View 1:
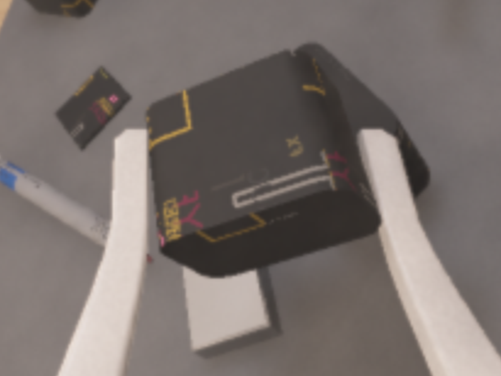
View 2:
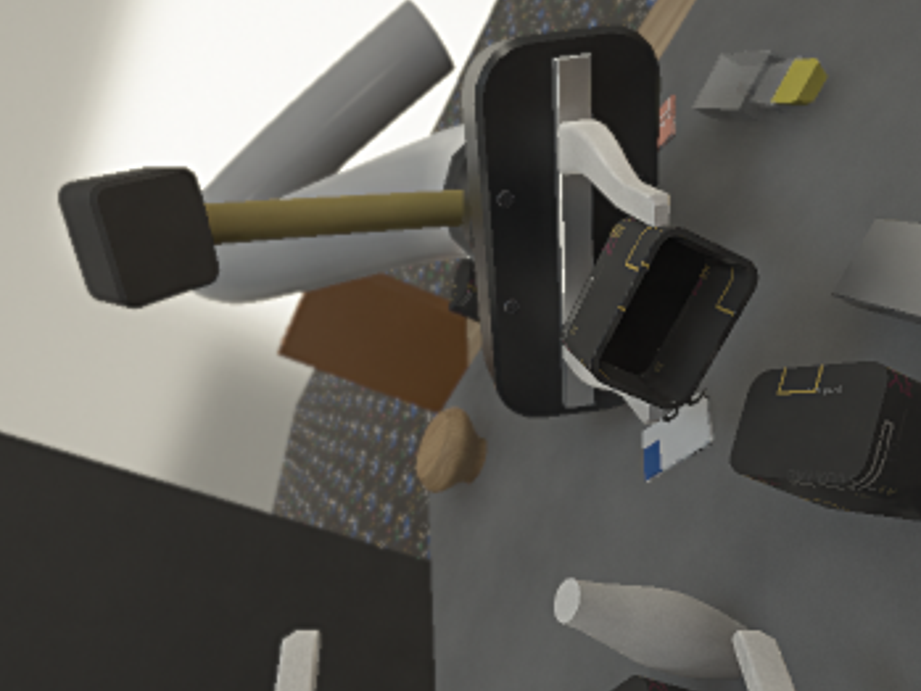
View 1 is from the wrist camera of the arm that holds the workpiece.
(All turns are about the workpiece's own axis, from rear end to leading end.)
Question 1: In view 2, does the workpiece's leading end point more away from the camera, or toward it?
toward

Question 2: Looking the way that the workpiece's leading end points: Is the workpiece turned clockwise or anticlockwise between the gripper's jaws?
anticlockwise
